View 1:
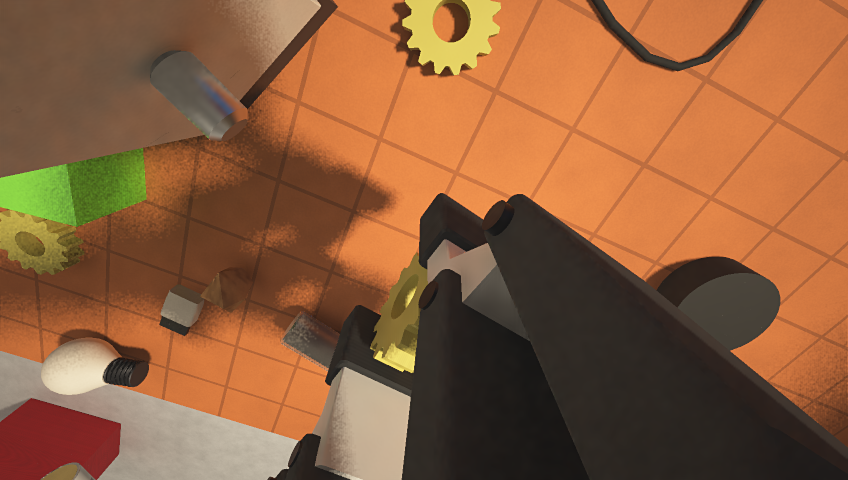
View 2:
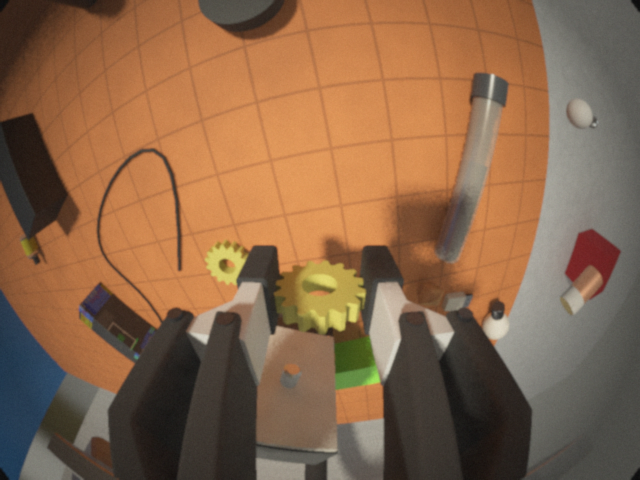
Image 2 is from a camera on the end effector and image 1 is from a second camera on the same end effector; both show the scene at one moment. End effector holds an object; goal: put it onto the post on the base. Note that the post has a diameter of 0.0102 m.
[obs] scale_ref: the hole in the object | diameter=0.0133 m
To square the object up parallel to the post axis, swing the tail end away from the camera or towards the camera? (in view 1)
away
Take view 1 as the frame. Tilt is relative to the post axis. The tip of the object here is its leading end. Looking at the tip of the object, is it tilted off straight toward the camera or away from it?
Away
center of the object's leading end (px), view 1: (404, 296)
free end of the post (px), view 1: (234, 130)
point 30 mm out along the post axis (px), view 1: (335, 229)
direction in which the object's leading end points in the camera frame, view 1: [-0.83, -0.50, -0.25]
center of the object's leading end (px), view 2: (319, 301)
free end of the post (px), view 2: (293, 369)
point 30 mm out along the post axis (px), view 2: (306, 338)
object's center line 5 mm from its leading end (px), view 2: (319, 291)
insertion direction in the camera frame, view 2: [-0.27, 0.84, 0.47]
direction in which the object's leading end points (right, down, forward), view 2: [0.00, 0.89, 0.45]
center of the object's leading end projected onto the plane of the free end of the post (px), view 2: (292, 369)
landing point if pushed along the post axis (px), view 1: (235, 128)
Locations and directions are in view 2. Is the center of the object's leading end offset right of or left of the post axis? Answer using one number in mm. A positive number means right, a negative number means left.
0
